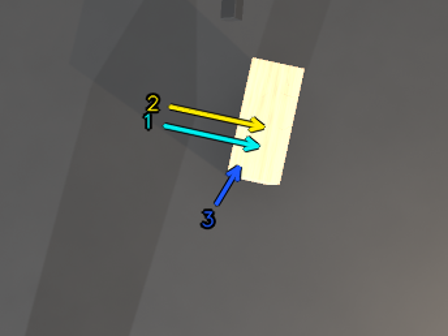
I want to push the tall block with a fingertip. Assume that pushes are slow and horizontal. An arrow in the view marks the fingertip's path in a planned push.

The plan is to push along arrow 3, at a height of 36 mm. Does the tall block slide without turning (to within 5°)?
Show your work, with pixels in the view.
The push goes from (216, 203) to (238, 167).
In the view, it goes mostly up.
The center of mass is at (261, 128).
The push's line passes through the center of mass.
Pushing up, through the center of mass, slides it with almost no turn.
Answer: Yes
